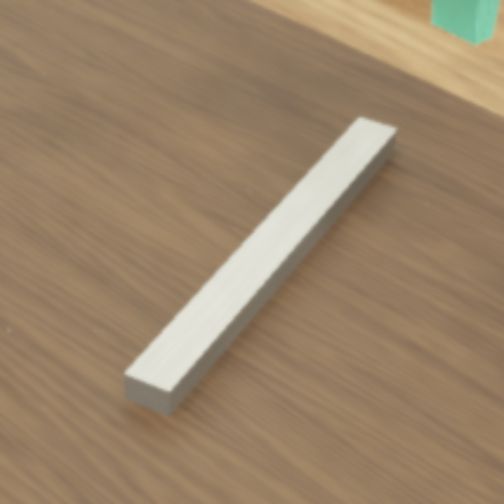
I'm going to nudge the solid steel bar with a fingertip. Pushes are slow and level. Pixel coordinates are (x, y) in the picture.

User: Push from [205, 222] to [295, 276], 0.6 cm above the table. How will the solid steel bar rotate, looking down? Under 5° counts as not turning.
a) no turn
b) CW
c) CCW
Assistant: c
